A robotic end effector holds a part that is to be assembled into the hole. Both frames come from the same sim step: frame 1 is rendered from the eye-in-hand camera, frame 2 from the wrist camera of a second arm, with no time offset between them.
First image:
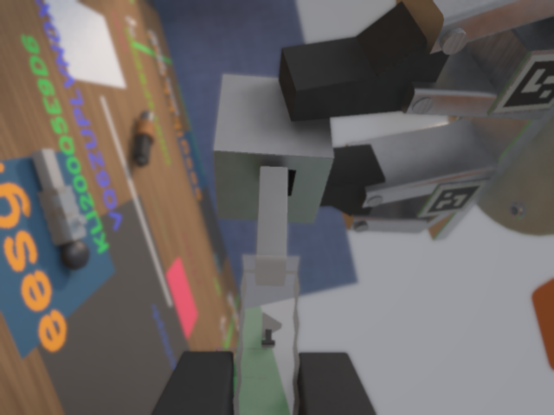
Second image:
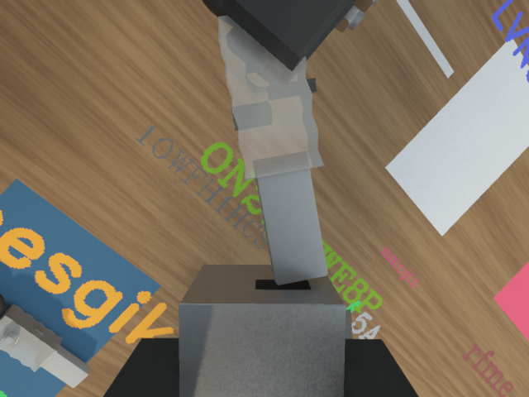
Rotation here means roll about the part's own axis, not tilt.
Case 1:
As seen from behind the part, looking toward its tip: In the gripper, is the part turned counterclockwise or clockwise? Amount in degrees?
0°
